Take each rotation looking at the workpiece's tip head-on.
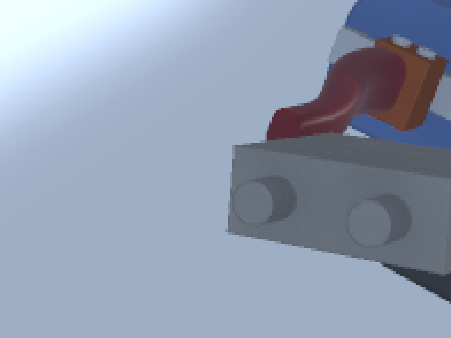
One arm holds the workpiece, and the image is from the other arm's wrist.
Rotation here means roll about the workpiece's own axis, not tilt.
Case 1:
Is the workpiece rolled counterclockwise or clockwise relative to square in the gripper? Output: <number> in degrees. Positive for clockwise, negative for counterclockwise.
-19
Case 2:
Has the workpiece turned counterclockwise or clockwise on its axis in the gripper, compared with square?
Counterclockwise
